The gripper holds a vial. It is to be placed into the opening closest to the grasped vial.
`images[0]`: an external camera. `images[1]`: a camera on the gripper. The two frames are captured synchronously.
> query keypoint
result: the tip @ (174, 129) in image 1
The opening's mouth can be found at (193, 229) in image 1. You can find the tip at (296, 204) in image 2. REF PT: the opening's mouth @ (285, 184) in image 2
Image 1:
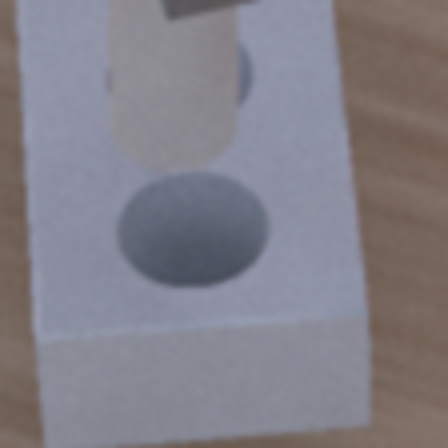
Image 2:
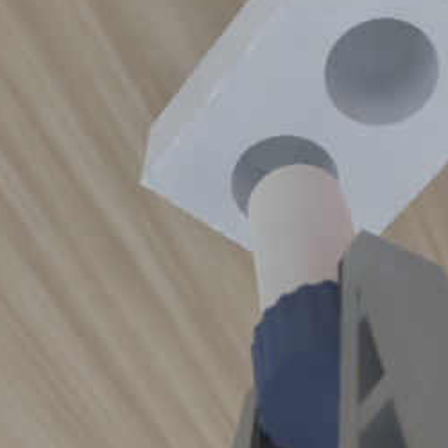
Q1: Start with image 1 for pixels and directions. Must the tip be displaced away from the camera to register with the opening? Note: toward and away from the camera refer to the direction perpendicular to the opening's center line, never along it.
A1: No

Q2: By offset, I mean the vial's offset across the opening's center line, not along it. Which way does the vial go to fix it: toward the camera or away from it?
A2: Toward the camera, 4 mm.

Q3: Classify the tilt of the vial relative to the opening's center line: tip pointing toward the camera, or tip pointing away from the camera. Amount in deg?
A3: Toward, 3 degrees

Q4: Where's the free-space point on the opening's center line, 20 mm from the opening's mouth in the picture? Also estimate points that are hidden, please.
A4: (187, 115)

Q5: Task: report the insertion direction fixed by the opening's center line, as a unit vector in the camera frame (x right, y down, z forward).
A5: [-0.03, 0.70, 0.71]

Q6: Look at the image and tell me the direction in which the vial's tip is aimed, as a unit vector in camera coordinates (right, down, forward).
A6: [-0.06, 0.74, 0.67]

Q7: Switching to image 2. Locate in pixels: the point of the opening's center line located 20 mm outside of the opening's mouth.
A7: (289, 250)

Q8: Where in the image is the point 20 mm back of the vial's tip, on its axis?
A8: (312, 277)

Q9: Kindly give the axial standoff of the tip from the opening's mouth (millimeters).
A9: 13 mm

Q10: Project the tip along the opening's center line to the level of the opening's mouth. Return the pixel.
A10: (292, 163)

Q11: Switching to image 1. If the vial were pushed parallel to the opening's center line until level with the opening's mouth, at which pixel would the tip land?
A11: (179, 205)

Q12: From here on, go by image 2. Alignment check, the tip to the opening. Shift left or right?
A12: Left

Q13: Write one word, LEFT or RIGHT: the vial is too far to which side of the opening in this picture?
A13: RIGHT
